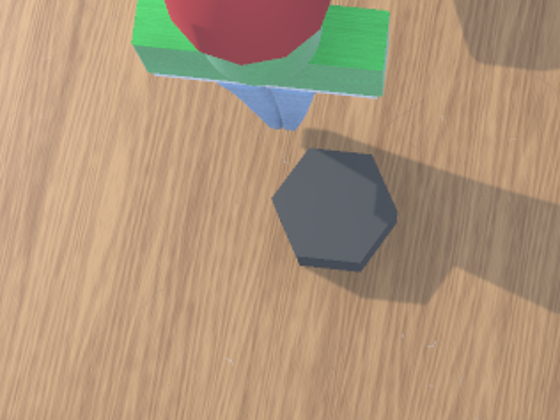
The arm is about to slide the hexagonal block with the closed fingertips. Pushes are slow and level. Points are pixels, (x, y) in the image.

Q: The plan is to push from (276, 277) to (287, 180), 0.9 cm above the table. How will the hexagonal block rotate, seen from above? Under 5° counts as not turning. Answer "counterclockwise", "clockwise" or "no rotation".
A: clockwise
